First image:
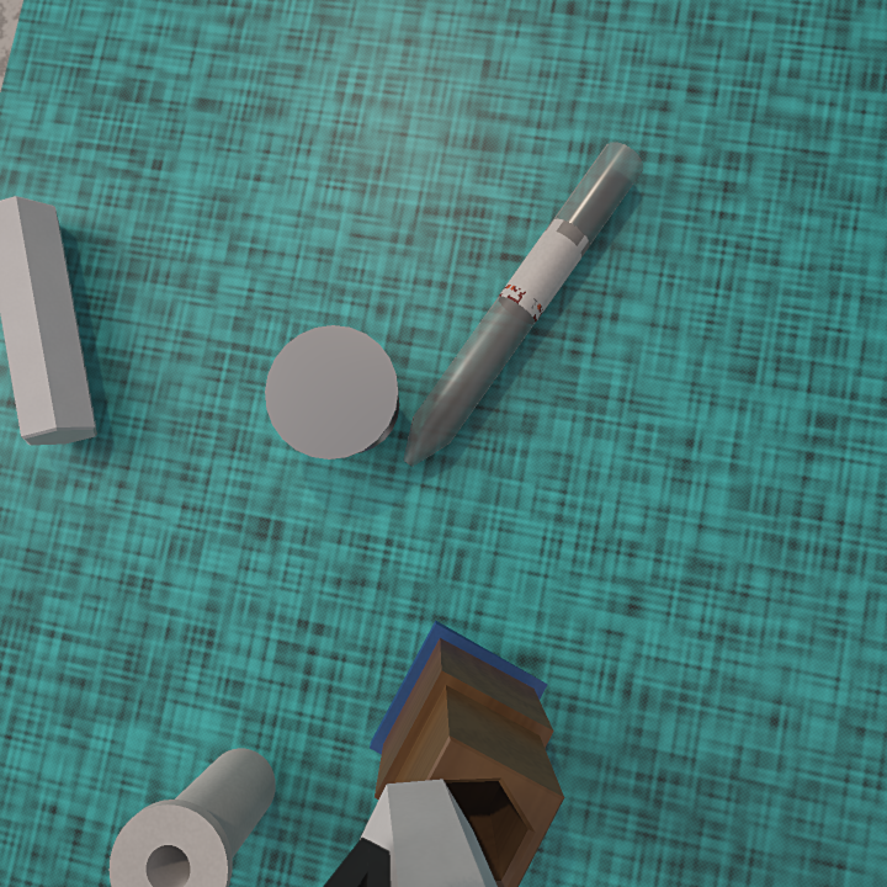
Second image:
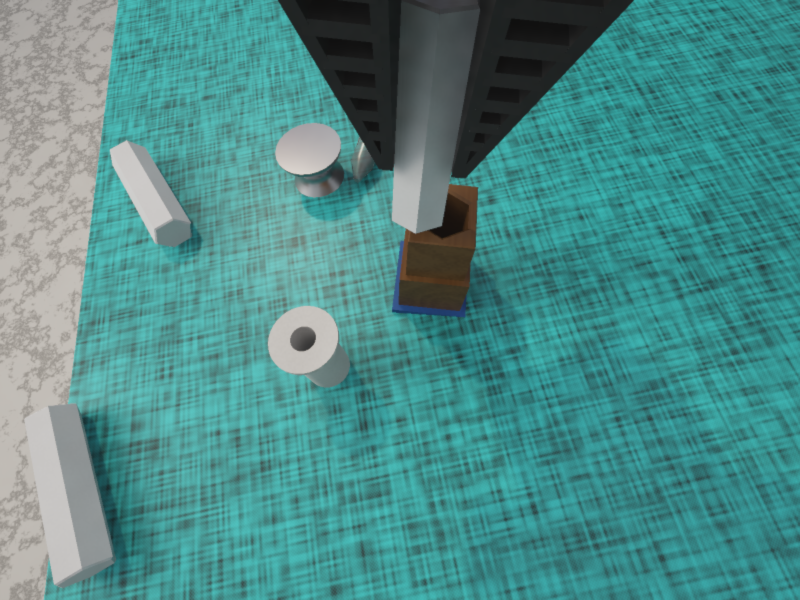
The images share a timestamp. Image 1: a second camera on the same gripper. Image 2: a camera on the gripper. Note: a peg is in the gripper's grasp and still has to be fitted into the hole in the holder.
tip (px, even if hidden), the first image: (416,833)
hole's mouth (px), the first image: (472,835)
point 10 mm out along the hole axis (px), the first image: (476,878)
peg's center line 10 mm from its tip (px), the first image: (422,863)
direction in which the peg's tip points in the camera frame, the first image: [-0.12, 0.21, 0.97]
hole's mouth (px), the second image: (444,212)
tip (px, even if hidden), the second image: (417,214)
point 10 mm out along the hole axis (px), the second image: (448,192)
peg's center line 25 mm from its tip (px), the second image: (425,141)
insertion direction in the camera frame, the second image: [-0.03, 0.39, 0.92]
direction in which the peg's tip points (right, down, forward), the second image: [-0.06, 0.57, 0.82]
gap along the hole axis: 1.8 mm
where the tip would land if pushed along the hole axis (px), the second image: (417,218)
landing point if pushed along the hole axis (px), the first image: (416,826)
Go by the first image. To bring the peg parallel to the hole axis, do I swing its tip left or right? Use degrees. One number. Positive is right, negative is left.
6
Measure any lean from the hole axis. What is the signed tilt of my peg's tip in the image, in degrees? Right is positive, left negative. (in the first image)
-6°
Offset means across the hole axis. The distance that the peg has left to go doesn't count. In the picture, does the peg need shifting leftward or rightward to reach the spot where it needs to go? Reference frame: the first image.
It needs shifting rightward.
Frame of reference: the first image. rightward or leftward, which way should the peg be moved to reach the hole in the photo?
rightward
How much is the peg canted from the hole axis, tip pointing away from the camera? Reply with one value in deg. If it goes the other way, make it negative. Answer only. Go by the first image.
10
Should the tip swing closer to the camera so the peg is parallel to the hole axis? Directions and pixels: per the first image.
yes
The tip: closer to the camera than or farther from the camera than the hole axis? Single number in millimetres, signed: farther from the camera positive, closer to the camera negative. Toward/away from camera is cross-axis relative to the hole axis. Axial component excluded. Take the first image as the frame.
-1.6
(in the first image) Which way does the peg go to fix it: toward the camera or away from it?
Away from the camera, 1.6 mm.
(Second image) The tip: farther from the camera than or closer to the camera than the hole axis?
closer
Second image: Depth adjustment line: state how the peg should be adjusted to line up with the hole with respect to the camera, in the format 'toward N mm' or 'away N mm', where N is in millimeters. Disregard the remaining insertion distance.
away 3.3 mm
